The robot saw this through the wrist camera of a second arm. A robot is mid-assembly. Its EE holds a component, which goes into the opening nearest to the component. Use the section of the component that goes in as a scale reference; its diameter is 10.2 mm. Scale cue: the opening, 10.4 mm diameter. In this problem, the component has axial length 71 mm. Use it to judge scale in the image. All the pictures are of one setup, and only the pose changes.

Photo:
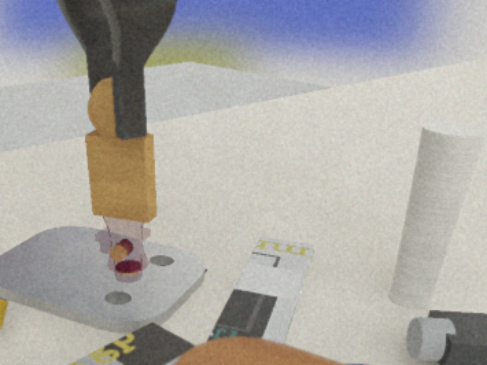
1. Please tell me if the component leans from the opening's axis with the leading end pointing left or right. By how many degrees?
right, 5°

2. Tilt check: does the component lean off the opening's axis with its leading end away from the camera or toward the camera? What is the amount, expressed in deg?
away, 2°

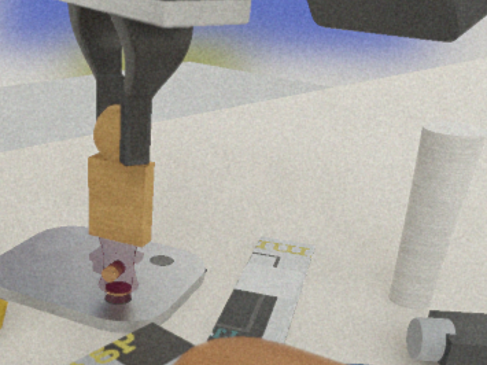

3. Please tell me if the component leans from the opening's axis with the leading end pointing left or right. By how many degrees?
0°

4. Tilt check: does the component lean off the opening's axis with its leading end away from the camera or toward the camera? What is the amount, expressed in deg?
0°

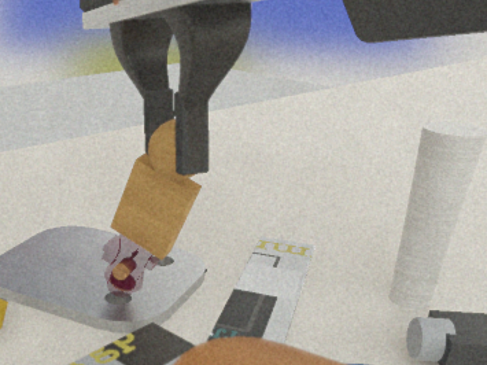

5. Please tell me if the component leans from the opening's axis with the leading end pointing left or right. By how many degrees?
left, 17°

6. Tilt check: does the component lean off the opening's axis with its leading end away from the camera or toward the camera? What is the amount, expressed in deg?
away, 14°

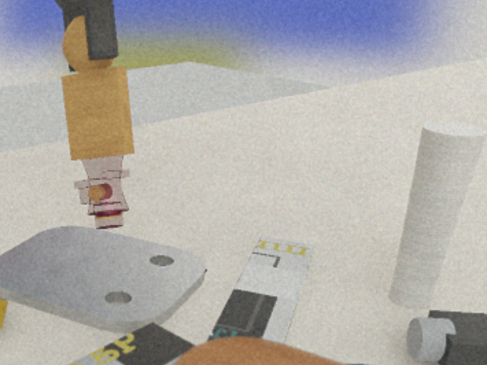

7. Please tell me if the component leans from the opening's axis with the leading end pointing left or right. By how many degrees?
right, 7°

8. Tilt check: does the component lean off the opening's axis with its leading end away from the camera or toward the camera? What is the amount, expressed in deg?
toward, 16°

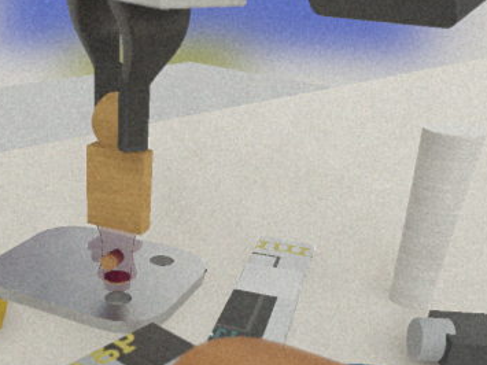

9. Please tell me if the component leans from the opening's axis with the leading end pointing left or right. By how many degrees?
0°

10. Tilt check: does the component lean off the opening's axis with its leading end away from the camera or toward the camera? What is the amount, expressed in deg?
0°

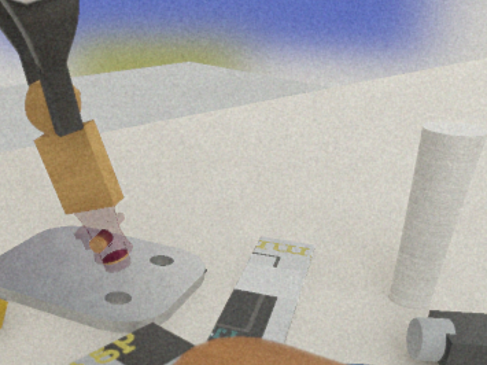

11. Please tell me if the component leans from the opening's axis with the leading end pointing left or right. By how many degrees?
right, 22°

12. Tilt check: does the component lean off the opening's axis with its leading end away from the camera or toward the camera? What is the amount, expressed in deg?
toward, 3°

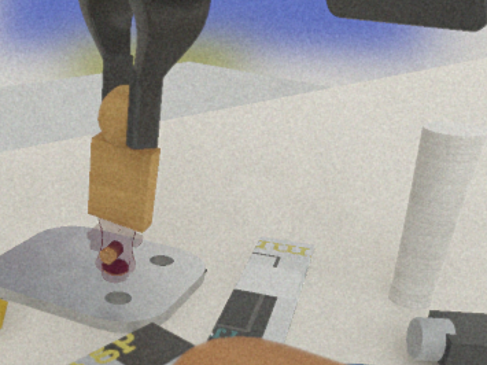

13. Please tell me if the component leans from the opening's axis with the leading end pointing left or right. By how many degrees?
left, 3°

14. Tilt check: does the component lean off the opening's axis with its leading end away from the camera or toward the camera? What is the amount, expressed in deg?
away, 9°

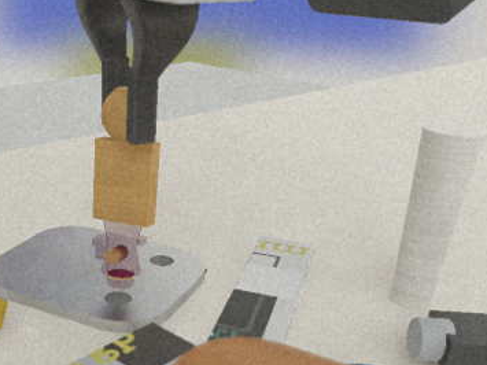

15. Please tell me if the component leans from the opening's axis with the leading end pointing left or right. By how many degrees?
left, 2°

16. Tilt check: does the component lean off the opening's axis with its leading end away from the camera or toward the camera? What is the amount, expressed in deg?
toward, 7°
